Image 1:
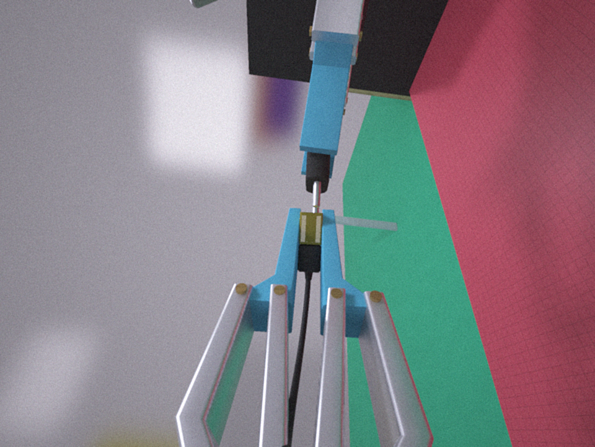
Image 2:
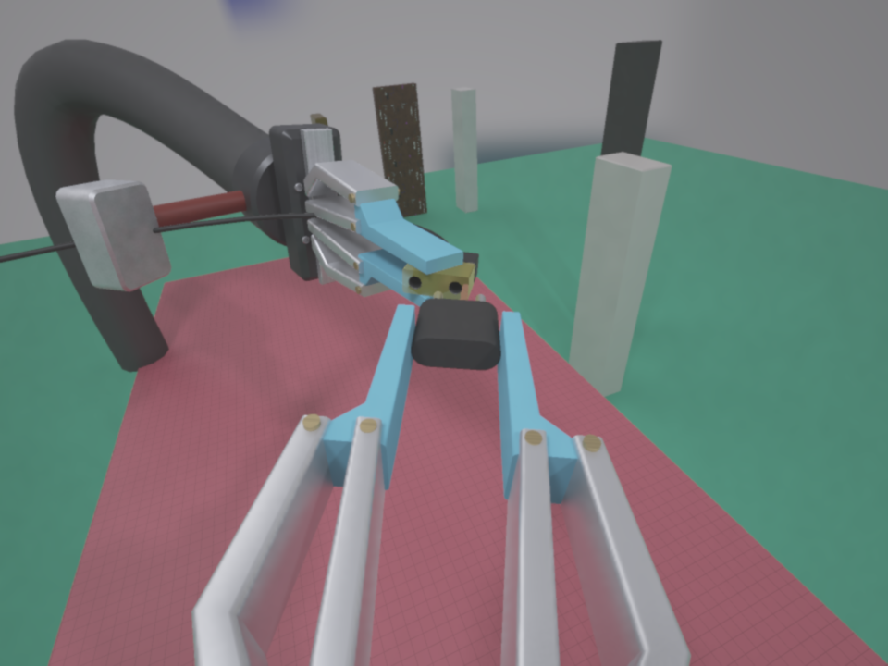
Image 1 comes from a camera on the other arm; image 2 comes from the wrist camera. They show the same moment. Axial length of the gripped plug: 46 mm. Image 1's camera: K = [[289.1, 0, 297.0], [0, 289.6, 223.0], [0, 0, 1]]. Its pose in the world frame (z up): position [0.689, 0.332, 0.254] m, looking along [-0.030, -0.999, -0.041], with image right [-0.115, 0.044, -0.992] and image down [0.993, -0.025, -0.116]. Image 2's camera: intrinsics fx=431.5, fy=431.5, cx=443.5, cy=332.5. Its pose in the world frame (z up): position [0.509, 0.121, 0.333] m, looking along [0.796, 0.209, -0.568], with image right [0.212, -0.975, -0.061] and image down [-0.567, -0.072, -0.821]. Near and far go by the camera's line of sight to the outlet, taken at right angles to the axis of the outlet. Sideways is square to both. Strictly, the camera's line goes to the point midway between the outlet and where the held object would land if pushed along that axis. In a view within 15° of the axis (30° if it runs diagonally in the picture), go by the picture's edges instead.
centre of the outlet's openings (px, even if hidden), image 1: (311, 214)
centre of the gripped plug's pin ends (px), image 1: (315, 210)
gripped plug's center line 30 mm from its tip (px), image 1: (317, 164)
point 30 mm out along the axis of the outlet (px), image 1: (313, 162)
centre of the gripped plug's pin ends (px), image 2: (459, 296)
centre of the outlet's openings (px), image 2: (435, 285)
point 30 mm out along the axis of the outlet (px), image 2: (417, 316)
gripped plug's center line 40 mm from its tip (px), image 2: (456, 345)
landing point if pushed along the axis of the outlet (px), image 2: (460, 293)
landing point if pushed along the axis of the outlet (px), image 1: (315, 215)

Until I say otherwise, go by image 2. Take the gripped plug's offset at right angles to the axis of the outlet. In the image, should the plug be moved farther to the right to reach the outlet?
No

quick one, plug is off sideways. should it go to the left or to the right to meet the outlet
to the left

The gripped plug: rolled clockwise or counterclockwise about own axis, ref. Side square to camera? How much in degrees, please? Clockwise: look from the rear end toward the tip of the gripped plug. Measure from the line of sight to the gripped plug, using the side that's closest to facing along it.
0°

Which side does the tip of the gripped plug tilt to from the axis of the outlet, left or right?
left

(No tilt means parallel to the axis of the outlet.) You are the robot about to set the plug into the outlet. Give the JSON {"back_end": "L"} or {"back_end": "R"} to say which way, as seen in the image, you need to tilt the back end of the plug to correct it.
{"back_end": "L"}

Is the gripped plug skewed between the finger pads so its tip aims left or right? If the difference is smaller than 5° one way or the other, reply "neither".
neither

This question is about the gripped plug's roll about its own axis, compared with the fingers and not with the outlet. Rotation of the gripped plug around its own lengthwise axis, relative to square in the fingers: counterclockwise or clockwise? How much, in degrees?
0°
